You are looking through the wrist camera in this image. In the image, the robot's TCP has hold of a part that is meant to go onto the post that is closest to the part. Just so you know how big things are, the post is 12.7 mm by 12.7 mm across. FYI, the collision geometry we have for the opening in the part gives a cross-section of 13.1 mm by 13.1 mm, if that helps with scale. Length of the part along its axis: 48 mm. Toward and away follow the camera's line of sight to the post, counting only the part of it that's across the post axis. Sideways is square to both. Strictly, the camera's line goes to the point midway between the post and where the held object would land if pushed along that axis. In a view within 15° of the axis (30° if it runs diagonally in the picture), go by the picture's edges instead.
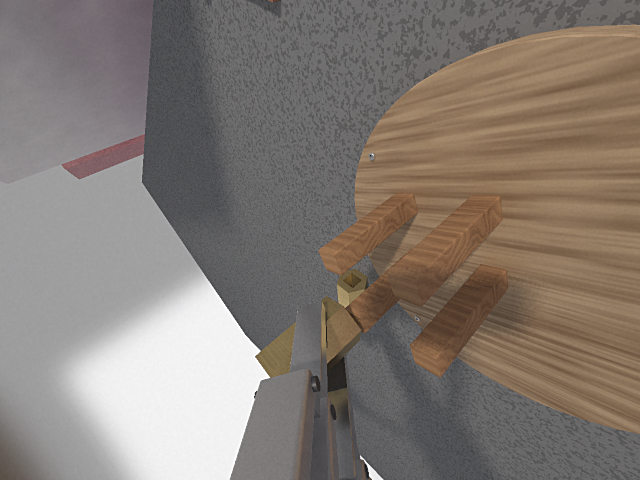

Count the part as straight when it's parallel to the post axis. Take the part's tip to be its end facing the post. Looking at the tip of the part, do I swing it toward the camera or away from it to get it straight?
Away

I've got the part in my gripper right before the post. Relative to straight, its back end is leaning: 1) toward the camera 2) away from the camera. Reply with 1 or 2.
2

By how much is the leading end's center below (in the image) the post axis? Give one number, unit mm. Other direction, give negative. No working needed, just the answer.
-5

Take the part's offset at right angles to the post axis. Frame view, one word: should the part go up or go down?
down

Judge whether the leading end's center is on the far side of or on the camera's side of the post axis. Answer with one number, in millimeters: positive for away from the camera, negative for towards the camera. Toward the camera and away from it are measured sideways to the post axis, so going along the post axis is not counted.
1
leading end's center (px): (343, 317)
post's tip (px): (354, 321)
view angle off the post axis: 69°
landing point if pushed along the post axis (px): (347, 314)
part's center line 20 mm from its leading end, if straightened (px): (316, 342)
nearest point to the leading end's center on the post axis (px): (350, 325)
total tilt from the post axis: 3°
